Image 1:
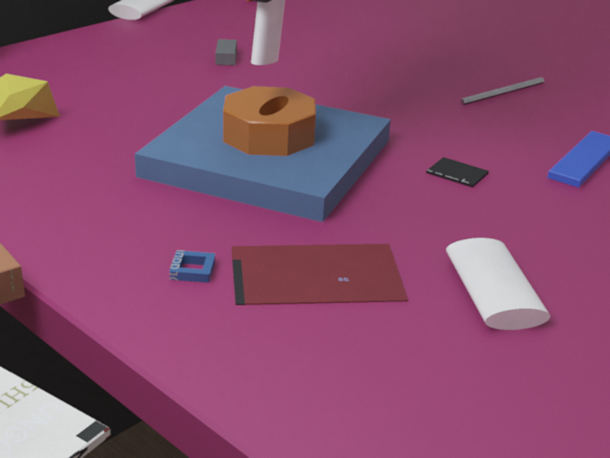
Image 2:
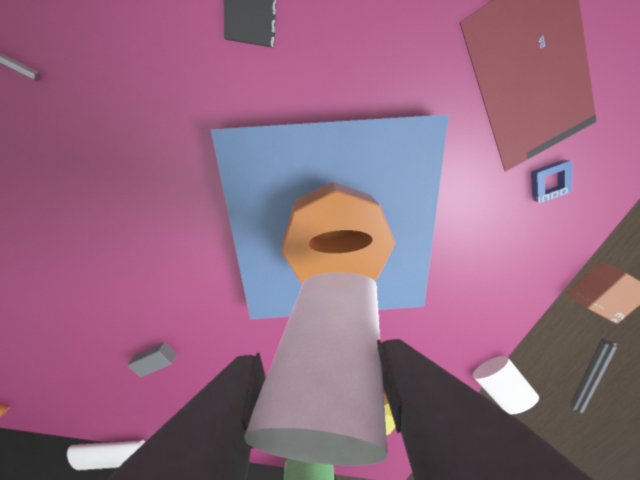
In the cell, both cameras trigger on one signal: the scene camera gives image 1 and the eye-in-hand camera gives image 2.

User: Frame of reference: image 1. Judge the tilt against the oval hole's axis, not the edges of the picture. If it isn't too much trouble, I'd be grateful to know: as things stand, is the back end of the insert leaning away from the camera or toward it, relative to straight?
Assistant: Away

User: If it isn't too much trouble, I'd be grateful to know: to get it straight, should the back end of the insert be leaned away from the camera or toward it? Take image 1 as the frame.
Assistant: Toward

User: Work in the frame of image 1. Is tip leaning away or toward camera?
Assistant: toward

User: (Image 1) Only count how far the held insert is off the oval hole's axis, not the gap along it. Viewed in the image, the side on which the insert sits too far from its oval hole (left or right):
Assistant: Left

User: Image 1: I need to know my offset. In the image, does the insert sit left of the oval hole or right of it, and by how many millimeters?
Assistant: Left of it, 6.3 mm

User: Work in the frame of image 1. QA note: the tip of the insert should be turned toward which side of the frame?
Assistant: Right

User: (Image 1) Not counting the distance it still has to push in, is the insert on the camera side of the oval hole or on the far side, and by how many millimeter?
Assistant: On the far side, 7.3 mm.

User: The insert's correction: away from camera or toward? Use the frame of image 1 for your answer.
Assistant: Toward the camera.

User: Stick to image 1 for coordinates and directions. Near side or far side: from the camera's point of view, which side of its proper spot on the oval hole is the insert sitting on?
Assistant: Far side
